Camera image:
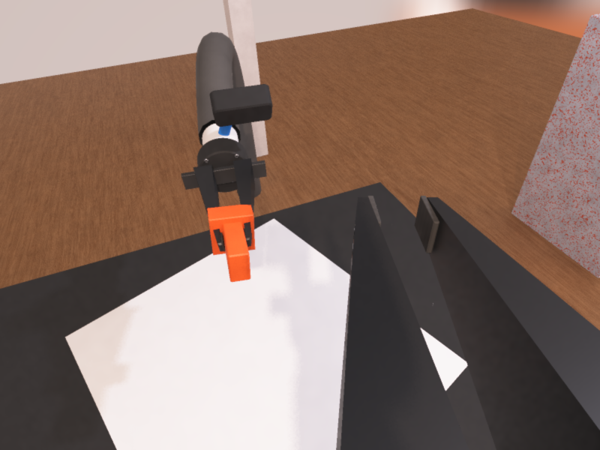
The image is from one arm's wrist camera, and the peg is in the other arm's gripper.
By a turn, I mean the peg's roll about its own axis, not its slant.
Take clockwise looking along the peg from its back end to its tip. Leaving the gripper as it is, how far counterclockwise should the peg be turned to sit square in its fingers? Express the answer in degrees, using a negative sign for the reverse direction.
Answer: -6

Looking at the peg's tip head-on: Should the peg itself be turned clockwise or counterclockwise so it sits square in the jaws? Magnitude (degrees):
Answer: Counterclockwise, 6 degrees
